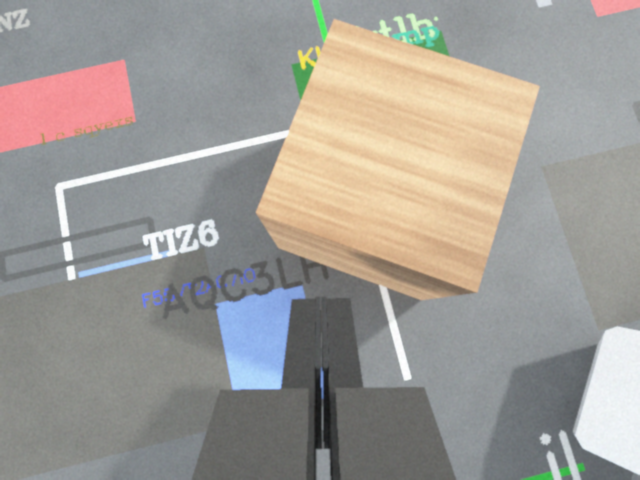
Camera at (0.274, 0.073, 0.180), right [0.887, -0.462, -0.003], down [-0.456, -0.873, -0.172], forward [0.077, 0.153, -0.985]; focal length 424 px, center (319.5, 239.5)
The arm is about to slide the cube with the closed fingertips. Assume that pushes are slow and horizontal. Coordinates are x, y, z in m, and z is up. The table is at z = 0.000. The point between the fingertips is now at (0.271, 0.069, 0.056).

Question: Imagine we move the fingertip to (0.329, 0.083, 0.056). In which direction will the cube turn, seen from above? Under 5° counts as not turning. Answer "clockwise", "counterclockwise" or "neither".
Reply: counterclockwise

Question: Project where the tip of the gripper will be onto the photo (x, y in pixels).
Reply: (469, 198)
